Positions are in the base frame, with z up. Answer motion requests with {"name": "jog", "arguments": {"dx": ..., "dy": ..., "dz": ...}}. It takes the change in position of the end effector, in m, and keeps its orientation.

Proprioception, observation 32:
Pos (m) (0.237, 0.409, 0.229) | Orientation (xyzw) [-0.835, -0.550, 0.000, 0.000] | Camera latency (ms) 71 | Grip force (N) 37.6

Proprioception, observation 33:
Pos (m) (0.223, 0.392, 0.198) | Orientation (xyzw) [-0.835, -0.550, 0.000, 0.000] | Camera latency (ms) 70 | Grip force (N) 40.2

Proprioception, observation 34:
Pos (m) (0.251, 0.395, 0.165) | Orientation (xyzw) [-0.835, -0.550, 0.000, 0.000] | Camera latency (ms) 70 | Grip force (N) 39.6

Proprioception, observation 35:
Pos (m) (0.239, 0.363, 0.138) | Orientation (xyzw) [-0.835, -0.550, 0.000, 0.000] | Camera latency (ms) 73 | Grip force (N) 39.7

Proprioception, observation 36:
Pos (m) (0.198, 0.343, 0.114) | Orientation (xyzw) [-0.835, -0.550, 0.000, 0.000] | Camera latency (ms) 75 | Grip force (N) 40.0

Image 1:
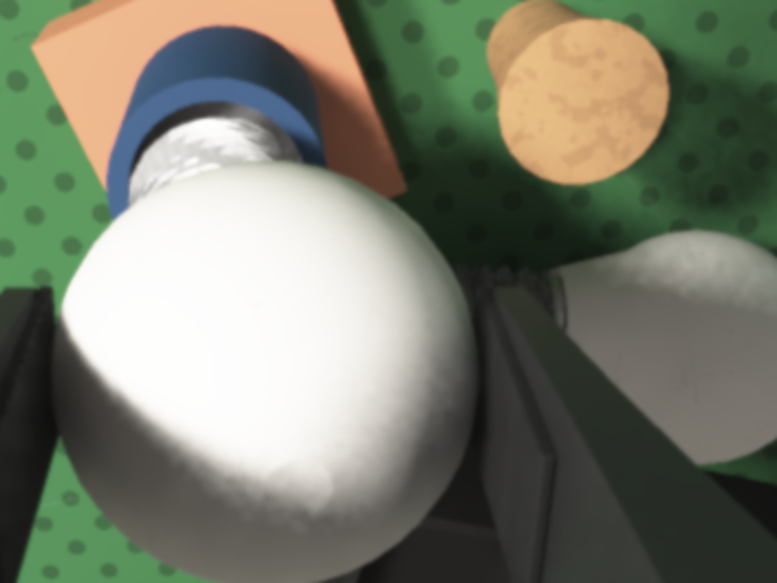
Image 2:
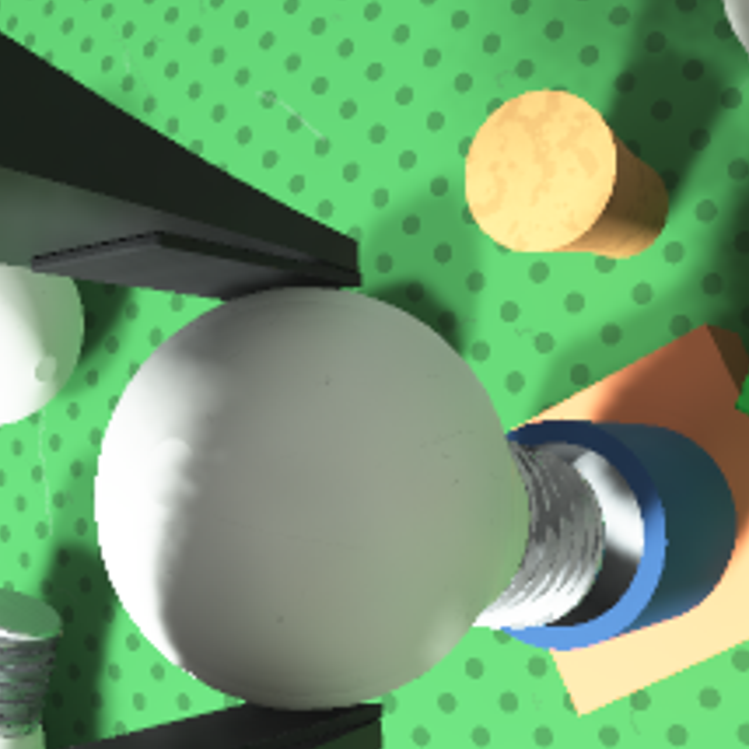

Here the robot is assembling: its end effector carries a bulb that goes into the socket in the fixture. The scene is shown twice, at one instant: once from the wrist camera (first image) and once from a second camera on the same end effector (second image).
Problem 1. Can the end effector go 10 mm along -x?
{"name": "jog", "arguments": {"dx": -0.010, "dy": 0.000, "dz": 0.000}}
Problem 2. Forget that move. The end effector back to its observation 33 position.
{"name": "jog", "arguments": {"dx": 0.025, "dy": 0.049, "dz": 0.084}}
